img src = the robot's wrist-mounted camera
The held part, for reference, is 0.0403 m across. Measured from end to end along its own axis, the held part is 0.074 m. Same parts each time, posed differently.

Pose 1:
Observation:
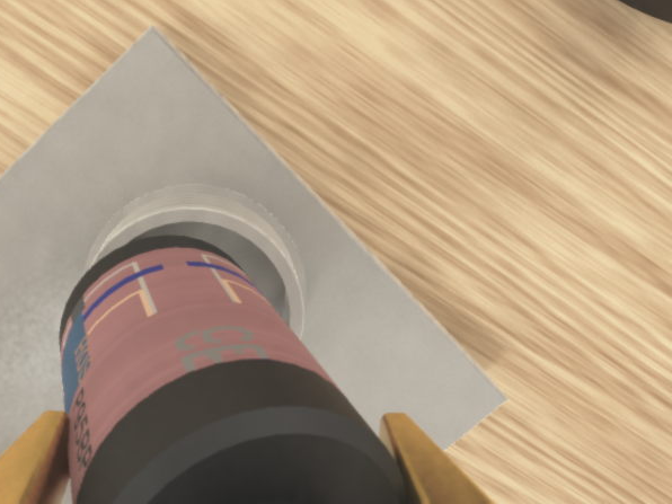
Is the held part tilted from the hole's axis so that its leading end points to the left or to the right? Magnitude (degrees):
17° left

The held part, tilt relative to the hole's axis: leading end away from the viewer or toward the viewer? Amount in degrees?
0°
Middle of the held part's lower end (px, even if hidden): (160, 325)
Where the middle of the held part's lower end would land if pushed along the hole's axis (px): (162, 314)

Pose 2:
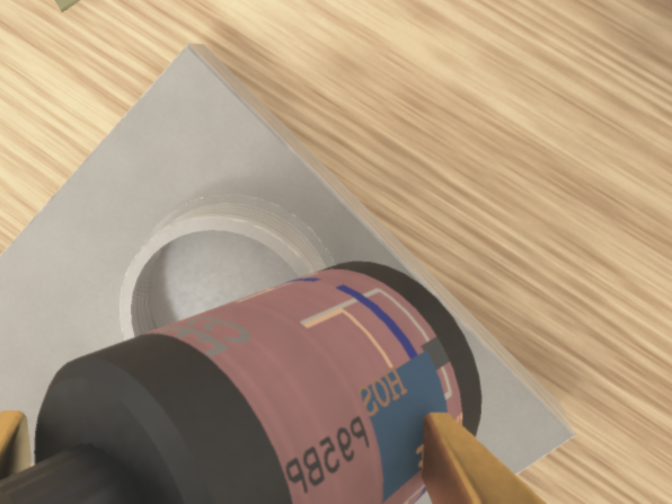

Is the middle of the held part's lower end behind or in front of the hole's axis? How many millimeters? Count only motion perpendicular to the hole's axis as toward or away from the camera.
10.2 mm in front

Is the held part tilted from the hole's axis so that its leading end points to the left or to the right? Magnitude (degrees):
30° right
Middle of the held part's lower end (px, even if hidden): (381, 364)
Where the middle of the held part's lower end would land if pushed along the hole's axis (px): (381, 336)

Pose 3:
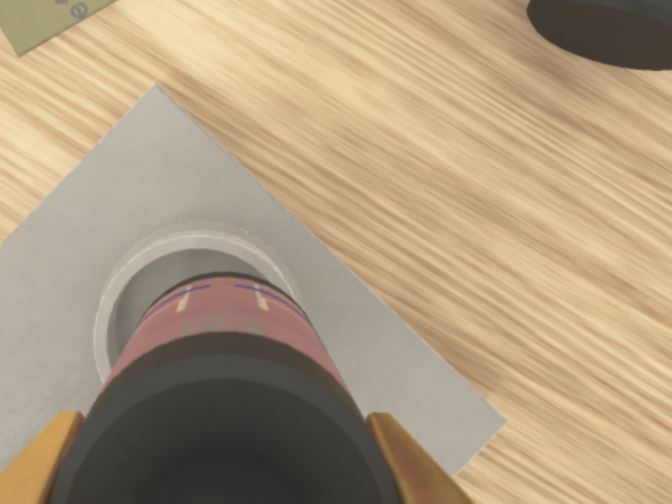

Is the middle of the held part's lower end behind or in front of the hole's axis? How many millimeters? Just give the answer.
1.3 mm behind

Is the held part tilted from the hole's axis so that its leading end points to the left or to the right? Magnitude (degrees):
0°

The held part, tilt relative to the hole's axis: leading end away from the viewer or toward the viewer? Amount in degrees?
0°
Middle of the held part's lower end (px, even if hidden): (224, 366)
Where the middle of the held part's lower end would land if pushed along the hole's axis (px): (224, 348)
